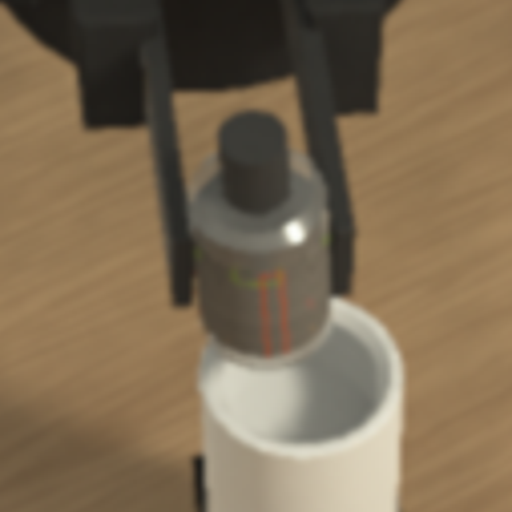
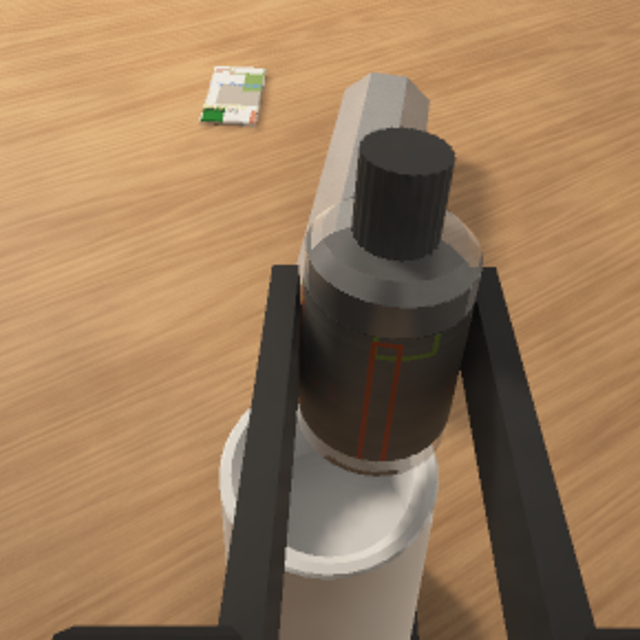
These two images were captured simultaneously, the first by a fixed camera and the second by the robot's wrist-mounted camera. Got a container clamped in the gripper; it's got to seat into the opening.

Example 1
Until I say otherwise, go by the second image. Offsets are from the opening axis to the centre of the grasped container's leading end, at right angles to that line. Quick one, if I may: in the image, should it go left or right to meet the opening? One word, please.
left
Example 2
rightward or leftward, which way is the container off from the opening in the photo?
rightward
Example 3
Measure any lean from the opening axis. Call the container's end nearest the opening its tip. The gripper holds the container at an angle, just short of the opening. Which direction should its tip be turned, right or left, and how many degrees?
Right, 2 degrees
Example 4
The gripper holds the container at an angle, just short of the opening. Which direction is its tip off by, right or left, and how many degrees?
Left, 2 degrees
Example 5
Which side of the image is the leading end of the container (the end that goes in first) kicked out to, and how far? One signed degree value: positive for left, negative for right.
2°
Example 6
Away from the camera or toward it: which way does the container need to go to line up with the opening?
away
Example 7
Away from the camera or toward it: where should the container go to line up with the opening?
Away from it
